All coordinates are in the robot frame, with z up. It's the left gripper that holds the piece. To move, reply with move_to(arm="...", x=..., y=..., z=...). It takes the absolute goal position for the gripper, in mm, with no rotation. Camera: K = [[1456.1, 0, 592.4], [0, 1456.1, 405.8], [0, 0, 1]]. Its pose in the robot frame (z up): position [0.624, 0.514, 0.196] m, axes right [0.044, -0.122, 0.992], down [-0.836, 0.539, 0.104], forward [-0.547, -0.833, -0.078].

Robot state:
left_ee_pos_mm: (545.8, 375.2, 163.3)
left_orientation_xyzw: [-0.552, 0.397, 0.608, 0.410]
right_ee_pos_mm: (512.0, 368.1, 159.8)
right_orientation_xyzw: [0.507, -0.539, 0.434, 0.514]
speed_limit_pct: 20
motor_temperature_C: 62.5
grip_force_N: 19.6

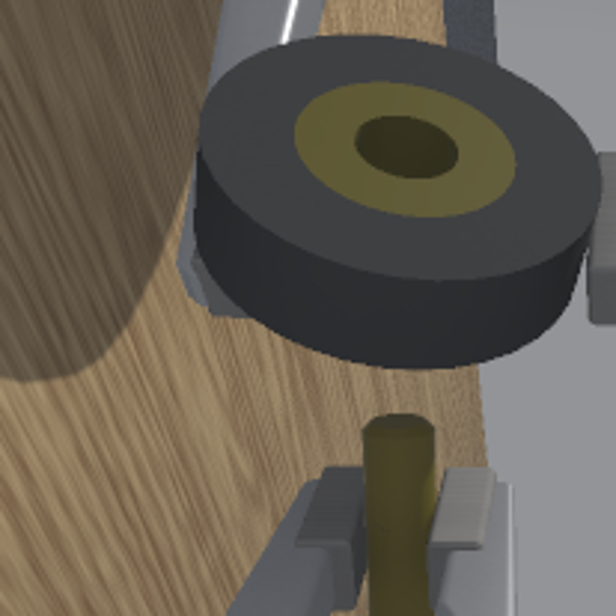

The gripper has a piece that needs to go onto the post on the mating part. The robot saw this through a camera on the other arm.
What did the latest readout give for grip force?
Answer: 19.6 N
